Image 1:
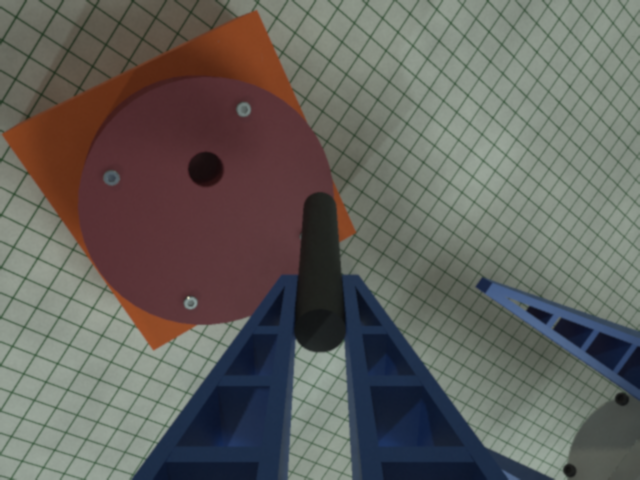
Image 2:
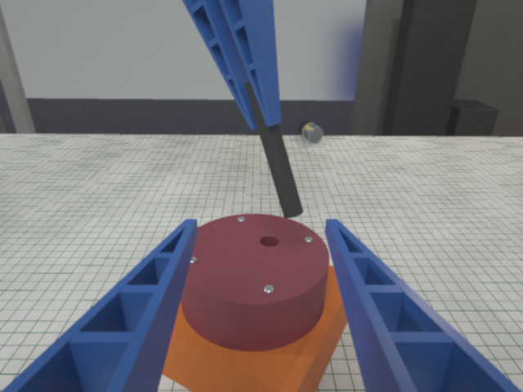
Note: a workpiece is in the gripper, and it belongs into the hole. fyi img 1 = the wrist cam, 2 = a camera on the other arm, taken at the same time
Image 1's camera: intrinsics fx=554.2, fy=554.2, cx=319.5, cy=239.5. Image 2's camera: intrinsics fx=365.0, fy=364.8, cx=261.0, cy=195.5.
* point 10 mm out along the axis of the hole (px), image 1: (211, 175)
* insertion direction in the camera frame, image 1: [-0.34, -0.29, 0.90]
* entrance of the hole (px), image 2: (269, 240)
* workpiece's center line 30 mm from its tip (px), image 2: (274, 149)
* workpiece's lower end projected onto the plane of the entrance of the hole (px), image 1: (287, 185)
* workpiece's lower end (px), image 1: (320, 207)
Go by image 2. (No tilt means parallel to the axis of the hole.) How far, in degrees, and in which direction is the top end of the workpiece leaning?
18° to the left
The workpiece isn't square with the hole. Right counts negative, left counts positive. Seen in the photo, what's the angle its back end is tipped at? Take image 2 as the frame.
18°
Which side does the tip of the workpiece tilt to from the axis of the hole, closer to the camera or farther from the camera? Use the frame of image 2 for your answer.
closer
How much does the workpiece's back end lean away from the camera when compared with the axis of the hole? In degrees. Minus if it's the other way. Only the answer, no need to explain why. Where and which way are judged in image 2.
11
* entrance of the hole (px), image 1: (206, 169)
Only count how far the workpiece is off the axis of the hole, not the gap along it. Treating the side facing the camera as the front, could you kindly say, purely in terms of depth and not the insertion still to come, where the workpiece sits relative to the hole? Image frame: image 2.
In front of it
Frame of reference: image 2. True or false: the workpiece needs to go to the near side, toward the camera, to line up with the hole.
False
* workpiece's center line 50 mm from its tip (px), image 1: (320, 303)
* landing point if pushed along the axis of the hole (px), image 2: (290, 269)
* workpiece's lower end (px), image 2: (293, 213)
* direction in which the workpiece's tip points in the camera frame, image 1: [0.00, -0.42, 0.91]
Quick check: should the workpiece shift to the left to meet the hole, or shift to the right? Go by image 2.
It should shift to the left.
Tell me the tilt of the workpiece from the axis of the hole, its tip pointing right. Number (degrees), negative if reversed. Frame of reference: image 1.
20
